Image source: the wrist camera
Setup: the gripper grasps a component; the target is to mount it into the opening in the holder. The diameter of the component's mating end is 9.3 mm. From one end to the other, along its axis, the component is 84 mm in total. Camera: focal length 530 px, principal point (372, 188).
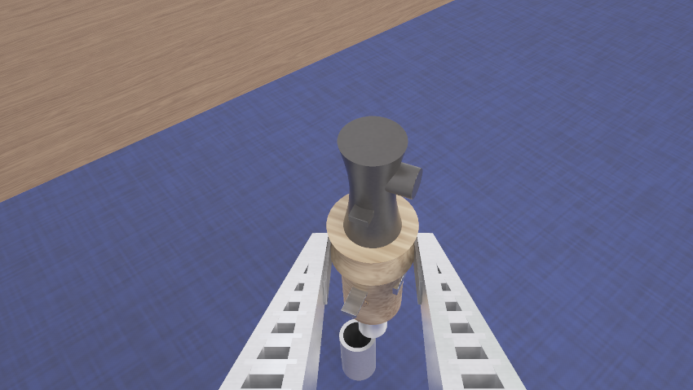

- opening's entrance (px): (357, 334)
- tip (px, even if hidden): (372, 325)
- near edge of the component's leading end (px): (373, 338)
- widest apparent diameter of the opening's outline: 29 px
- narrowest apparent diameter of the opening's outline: 26 px
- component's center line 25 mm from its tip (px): (372, 286)
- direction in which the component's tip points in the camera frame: [0.00, 0.64, 0.77]
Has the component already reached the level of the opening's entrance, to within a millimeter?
no
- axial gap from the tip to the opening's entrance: 5 mm
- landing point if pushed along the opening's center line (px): (372, 332)
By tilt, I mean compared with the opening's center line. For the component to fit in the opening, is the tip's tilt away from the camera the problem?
Yes
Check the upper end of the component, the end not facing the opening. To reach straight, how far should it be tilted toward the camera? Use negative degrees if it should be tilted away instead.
-5°
